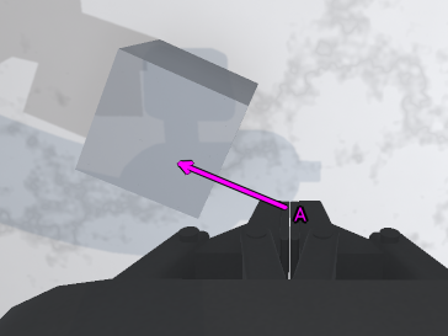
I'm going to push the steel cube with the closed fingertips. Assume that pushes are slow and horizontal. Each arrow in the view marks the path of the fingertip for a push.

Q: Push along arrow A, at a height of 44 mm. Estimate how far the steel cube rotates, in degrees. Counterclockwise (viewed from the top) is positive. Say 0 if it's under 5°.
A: -33
